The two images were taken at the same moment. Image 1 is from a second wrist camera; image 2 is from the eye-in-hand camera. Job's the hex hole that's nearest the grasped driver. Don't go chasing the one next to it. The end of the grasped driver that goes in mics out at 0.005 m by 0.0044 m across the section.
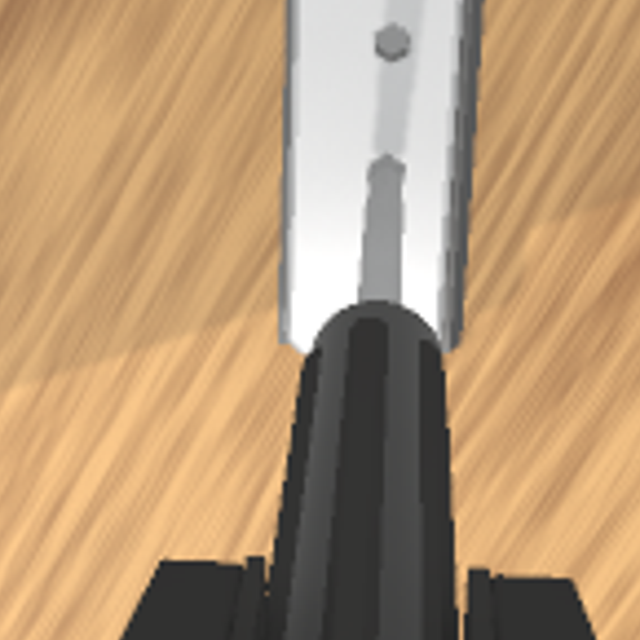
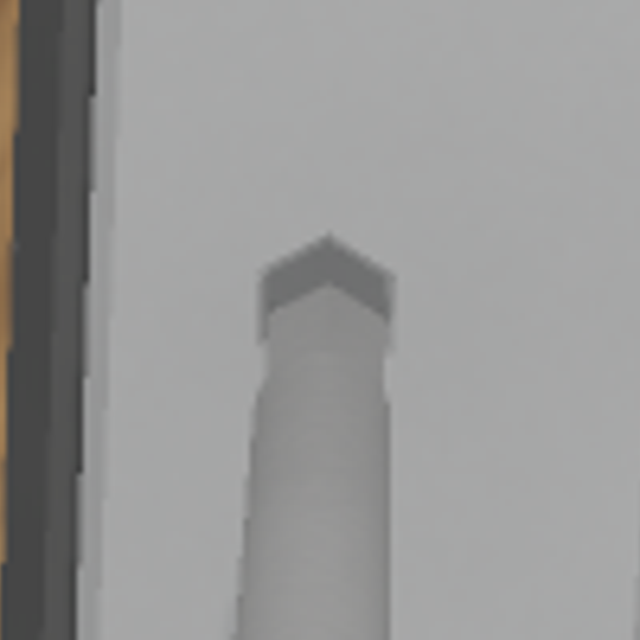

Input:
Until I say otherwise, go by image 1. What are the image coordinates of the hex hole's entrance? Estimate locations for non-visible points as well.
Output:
x=386, y=173
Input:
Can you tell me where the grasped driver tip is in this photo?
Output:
x=385, y=183
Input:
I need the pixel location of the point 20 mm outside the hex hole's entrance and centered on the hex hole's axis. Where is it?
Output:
x=384, y=215
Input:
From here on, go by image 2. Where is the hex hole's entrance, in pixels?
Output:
x=325, y=311
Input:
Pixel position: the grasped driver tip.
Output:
x=325, y=345
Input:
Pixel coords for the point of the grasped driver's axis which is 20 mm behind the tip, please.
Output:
x=318, y=497
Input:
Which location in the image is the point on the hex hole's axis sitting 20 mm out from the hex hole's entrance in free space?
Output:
x=318, y=459
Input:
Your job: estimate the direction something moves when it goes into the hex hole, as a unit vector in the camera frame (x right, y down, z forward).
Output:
[0.00, -0.36, 0.93]
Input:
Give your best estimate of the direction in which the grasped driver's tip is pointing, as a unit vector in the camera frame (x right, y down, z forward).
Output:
[0.00, -0.36, 0.93]
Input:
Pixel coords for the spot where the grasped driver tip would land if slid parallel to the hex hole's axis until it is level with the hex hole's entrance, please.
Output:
x=327, y=311
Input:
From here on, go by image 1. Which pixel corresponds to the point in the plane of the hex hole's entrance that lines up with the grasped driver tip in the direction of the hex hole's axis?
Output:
x=385, y=173
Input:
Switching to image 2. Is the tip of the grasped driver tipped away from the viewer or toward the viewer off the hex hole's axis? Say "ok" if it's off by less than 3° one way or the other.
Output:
ok
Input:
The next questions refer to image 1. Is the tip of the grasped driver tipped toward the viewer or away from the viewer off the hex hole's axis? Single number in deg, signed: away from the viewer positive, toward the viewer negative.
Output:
-0.1
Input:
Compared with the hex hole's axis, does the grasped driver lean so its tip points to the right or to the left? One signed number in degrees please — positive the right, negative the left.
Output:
0.0
